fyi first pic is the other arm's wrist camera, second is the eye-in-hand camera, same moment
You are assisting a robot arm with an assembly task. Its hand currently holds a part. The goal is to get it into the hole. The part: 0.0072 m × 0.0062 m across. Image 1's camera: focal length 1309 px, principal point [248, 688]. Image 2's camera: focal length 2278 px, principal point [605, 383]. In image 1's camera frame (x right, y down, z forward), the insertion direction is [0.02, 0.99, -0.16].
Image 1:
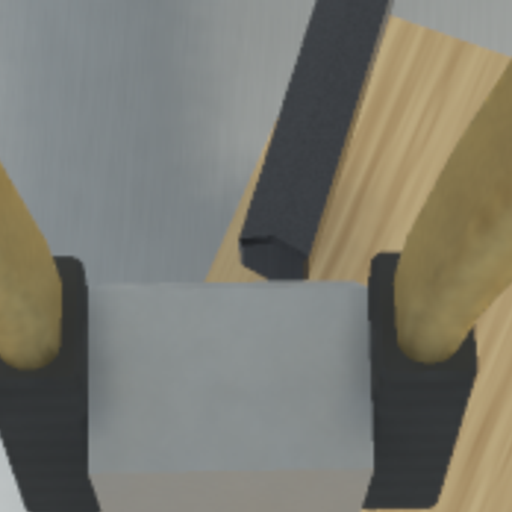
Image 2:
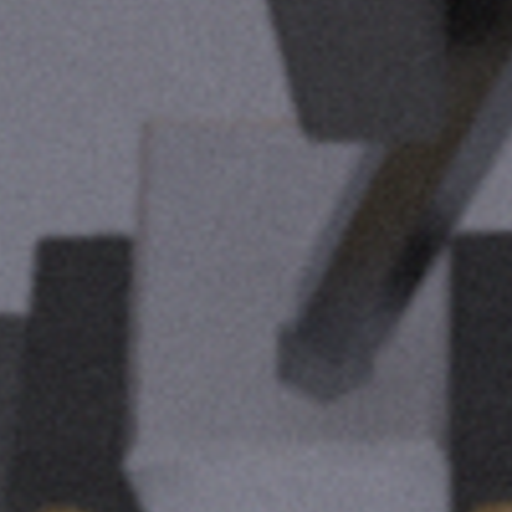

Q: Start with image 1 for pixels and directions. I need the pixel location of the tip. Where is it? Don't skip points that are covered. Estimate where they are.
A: [272, 263]
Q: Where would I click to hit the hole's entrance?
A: [259, 317]
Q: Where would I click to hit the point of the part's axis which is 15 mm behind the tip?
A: [319, 115]
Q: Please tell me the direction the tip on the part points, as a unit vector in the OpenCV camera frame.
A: [-0.28, 0.94, -0.21]
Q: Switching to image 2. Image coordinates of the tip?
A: [337, 320]
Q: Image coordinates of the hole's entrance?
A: [325, 353]
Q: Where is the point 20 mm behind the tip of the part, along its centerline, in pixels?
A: [414, 179]
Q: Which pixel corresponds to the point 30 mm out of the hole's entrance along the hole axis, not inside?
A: [280, 157]
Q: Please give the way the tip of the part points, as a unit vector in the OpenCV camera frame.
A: [-0.33, 0.39, 0.86]
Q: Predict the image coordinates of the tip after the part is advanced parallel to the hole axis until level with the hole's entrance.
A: [343, 348]
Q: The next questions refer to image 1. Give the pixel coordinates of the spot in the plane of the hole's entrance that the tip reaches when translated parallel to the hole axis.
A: [273, 319]
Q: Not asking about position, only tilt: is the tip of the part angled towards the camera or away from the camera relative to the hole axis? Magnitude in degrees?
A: 3.8 degrees towards
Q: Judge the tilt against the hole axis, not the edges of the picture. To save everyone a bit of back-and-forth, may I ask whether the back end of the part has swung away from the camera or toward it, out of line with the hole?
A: Away
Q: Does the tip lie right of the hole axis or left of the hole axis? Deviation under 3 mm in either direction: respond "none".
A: none
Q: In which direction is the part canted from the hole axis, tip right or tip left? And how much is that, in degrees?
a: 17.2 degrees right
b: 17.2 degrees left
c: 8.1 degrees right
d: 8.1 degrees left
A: b
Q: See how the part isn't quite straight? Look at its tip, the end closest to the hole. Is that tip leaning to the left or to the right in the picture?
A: Left
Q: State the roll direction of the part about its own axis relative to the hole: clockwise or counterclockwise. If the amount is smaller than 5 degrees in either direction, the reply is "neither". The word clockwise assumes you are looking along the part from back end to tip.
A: neither
